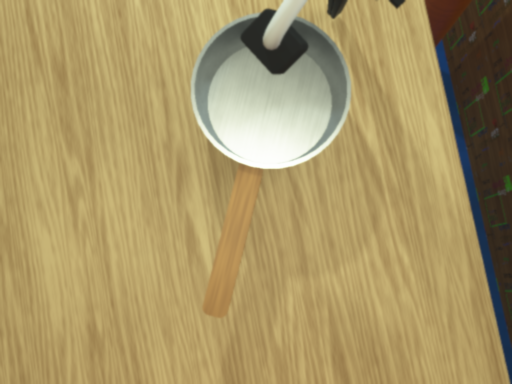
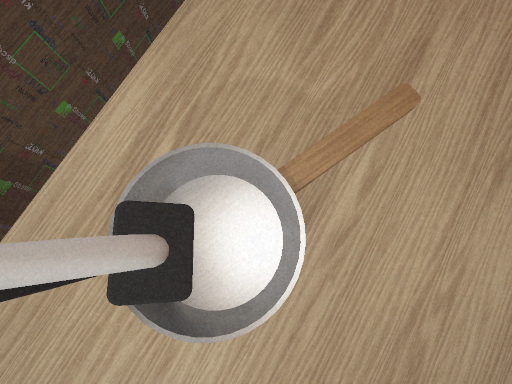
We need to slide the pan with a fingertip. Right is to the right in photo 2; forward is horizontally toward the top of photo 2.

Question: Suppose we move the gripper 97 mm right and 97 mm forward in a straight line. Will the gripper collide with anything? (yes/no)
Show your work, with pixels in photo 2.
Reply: Path of the gripper's tip: (92, 270) to (209, 162)
Height above the table: 6 mm to 6 mm
After 39 mm, a finger hits the pan at (109, 227).
Answer: yes
